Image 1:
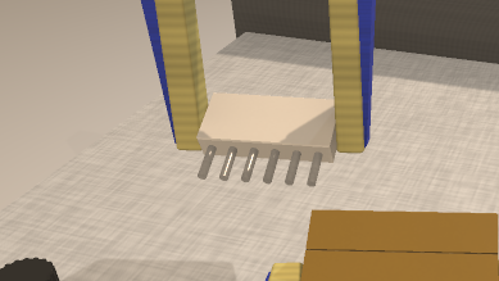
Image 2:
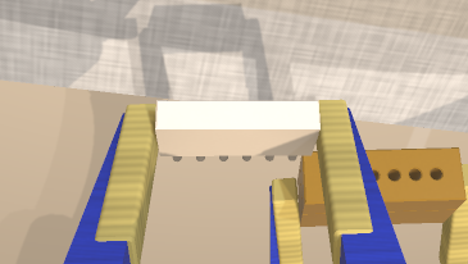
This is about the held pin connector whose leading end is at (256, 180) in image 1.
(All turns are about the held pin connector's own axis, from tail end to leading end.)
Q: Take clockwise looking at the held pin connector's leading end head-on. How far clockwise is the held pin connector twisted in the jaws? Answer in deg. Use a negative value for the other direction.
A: 0
